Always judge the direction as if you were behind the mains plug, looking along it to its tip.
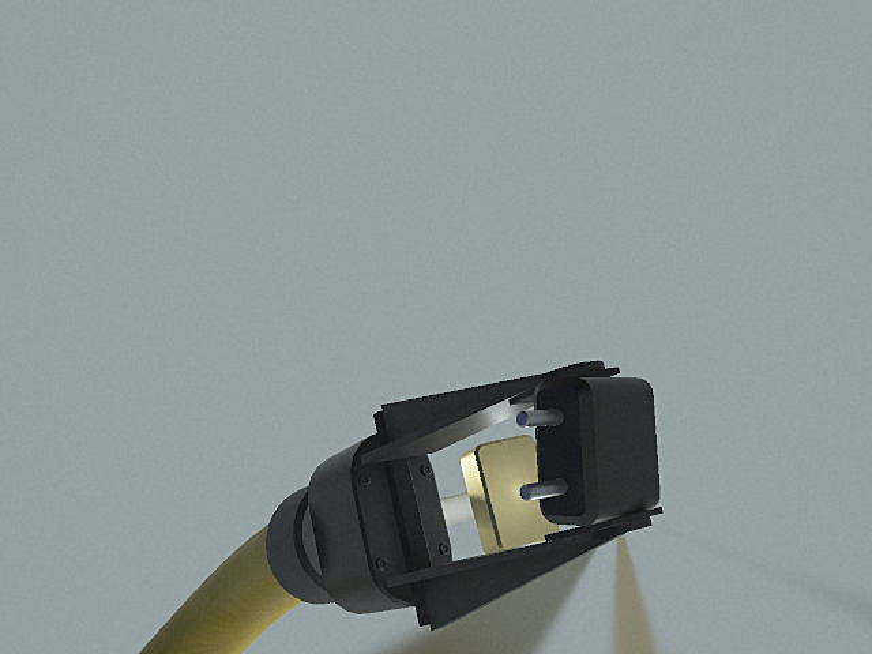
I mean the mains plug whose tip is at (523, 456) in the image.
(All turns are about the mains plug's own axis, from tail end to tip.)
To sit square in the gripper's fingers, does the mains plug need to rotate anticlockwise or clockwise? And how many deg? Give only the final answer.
15° clockwise
